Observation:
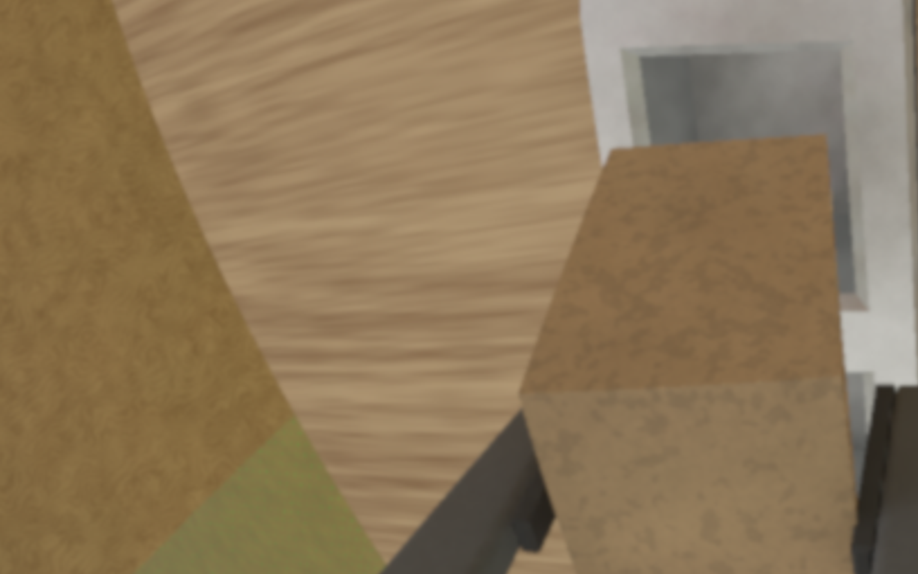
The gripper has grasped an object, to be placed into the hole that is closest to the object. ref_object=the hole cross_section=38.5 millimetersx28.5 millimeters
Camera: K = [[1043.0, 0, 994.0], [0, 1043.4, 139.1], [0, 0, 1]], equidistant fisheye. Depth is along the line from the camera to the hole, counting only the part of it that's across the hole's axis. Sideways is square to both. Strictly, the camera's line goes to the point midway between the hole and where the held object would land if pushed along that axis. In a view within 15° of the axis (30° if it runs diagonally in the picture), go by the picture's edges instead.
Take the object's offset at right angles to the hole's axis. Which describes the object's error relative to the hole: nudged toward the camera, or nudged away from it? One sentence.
It's nudged away from the camera.
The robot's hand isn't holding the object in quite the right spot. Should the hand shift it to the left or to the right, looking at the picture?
It should shift it to the left.
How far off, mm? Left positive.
-2.2 mm
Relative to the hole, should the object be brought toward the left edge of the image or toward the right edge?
It should be brought toward the left edge.
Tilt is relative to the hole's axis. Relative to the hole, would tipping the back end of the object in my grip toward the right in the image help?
No
